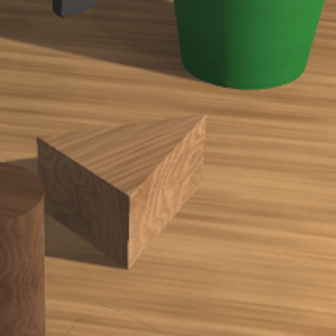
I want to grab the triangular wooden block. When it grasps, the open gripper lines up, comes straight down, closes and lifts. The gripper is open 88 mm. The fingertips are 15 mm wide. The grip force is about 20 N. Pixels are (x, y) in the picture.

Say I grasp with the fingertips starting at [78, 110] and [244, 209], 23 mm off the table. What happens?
It's held firmly, and lifts cleanly.
